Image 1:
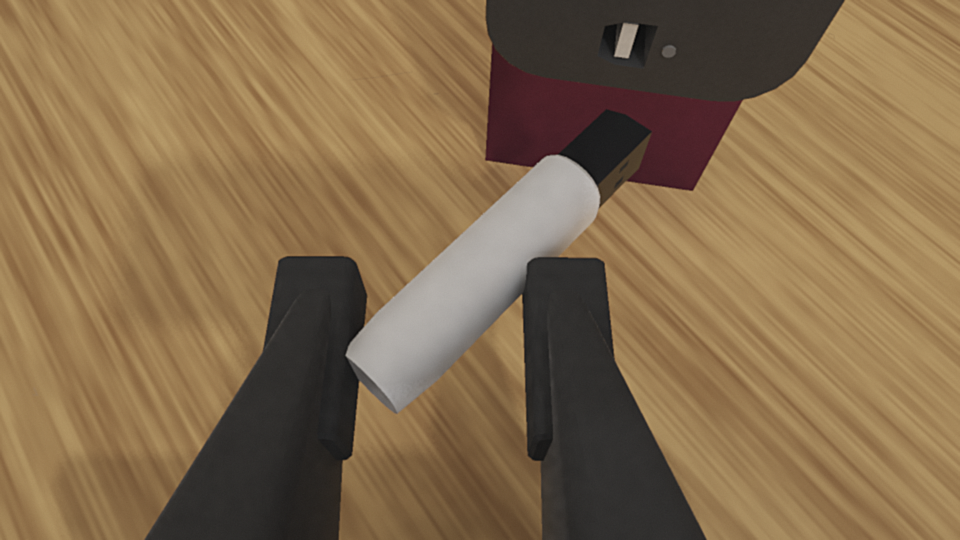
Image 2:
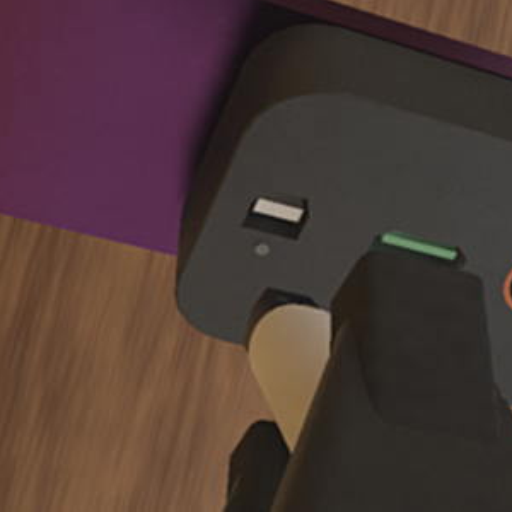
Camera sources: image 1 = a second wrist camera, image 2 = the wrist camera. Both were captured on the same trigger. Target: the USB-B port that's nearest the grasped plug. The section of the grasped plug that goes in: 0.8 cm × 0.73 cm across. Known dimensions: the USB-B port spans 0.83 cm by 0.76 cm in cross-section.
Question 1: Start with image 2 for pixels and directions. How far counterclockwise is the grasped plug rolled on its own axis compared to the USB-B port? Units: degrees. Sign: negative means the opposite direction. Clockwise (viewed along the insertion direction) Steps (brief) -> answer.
Across its tip, its midline runs from [272, 348] to [288, 291]
Matched to the USB-B port, that would run from [272, 348] to [289, 291]
So it's rolled about 1° counterclockwise
Answer: 1
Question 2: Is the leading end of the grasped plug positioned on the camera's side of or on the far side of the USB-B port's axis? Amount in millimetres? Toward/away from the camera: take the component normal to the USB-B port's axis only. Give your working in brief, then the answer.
Image 2: tip at [280, 320], USB-B port at [278, 214]
Image 1: tip at [624, 135], USB-B port at [625, 44]
Let g be the gap along the axis, d the offset away from image 2's camera, and s the offset to the right in image 2
s ≈ 0.0 mm
In image 2 it looks 12.9 mm out along the axis: 0.67 g + 0.74 d = 12.9
In image 1 it looks 0.8 mm across the axis (right is positive): 0.98 d - 0.2 s = 0.8
Solving: g = 18.4 mm, d = 0.8 mm
Answer: 0.8 mm to the far side
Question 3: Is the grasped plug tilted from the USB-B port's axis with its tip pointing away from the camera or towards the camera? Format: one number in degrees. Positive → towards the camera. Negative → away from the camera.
-32
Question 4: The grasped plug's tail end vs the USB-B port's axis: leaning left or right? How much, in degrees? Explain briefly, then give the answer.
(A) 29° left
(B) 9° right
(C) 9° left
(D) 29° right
Tip at [280, 320]
20 mm back along its center line: [313, 370]
If it were straight, that would be at [283, 460]
The difference has a component of 31.2 px right
At about 9.35 px/mm, that's 31.2 / 9.35 = 3.3 mm
Its tail end leans asin(3.3 / 20) = 9° that way, so its tip points left
Answer: B
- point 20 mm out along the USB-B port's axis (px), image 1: [618, 145]
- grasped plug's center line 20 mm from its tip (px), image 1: [531, 226]
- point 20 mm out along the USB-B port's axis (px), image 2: [280, 326]
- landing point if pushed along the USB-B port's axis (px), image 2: [278, 218]
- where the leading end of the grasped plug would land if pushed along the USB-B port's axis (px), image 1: [631, 43]
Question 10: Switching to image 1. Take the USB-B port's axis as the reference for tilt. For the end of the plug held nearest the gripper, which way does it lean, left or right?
left
